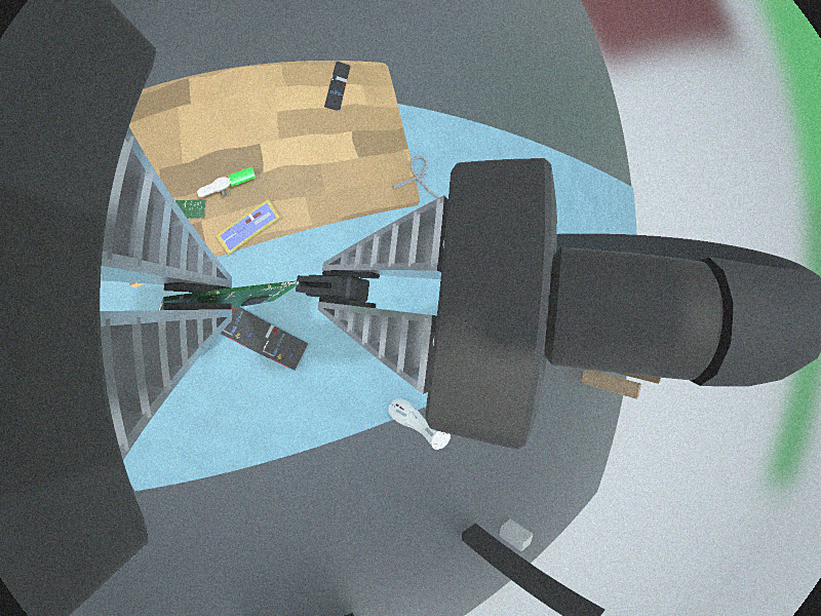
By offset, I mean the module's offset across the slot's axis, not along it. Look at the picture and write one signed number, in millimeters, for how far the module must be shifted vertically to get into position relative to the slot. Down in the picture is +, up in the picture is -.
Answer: -5.1 mm
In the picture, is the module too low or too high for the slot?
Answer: It's too low in the picture.
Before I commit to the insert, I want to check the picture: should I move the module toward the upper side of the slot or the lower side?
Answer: Move it toward the upper side in the picture.
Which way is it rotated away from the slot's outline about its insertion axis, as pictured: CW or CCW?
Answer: CCW
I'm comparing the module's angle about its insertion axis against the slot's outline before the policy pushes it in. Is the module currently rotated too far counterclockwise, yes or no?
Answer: Yes.
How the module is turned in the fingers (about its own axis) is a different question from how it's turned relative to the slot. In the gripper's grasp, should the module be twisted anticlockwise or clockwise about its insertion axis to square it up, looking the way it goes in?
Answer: Clockwise
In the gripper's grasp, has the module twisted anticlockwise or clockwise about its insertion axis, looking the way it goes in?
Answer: Anticlockwise
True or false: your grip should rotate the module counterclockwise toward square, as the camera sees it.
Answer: False
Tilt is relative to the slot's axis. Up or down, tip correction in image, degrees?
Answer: Down 11°
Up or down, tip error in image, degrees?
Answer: Up 11°
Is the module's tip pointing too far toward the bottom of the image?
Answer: No
